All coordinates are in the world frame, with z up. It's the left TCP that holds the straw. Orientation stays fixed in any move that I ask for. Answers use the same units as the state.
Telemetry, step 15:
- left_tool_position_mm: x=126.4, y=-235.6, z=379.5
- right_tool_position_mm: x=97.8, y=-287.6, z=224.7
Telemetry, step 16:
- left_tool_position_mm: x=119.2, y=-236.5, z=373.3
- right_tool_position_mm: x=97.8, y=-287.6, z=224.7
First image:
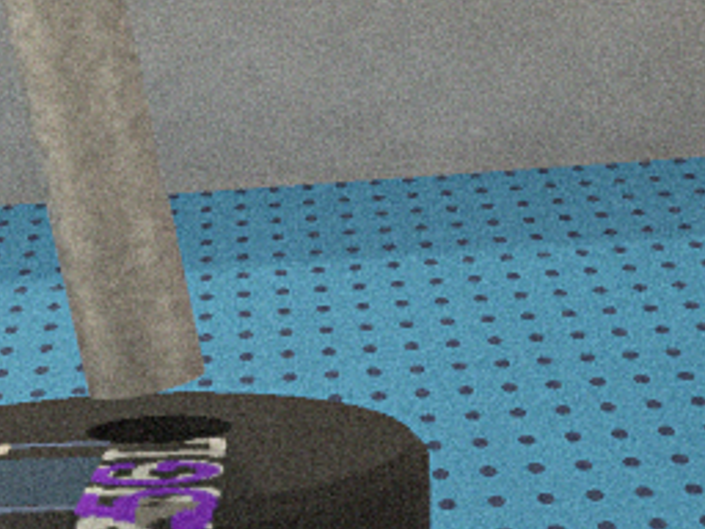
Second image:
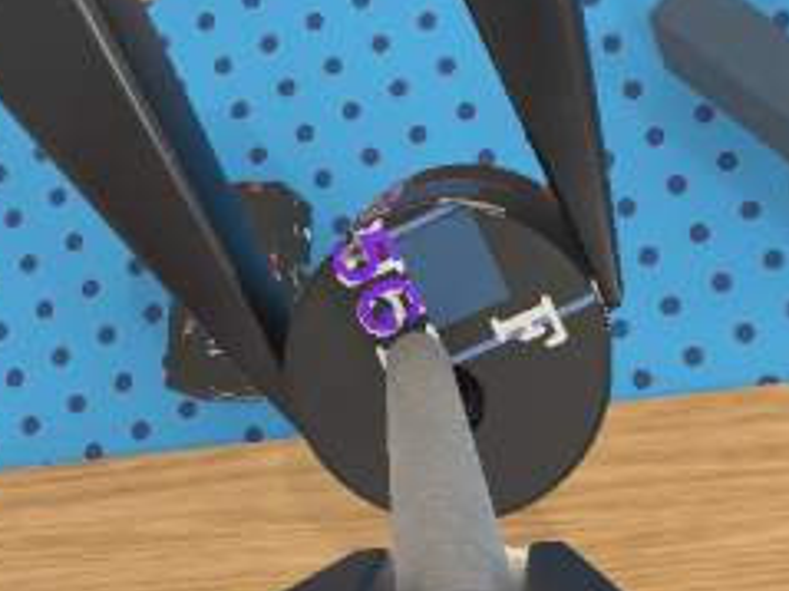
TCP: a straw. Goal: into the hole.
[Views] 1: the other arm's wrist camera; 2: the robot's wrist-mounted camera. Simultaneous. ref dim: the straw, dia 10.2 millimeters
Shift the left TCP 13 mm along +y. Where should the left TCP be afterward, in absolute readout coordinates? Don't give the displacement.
x=119.2, y=-223.5, z=373.3
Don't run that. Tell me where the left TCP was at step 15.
x=126.4, y=-235.6, z=379.5
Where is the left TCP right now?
x=119.2, y=-236.5, z=373.3
